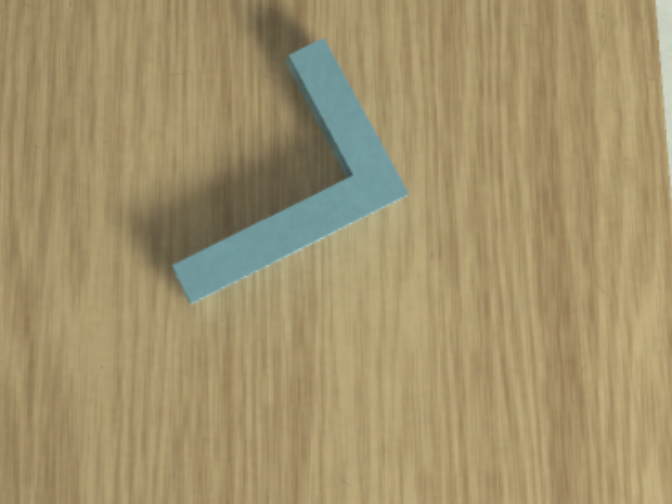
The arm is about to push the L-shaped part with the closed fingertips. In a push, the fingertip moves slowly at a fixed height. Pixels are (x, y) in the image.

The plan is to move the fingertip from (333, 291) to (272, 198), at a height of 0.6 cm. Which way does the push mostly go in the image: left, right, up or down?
up

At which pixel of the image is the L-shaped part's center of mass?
(306, 186)

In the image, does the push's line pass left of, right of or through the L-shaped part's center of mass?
Left of it

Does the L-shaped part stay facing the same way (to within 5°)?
No
